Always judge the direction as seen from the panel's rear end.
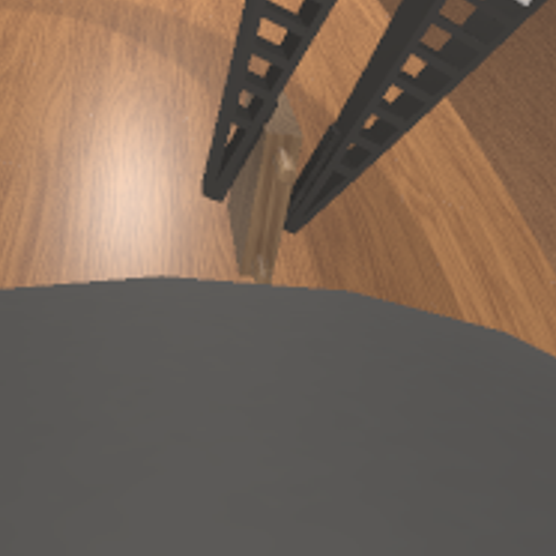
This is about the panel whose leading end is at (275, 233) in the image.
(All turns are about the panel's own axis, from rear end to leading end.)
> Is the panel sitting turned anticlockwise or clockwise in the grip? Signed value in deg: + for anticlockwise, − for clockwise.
-19

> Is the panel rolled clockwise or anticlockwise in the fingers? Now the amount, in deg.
19° clockwise
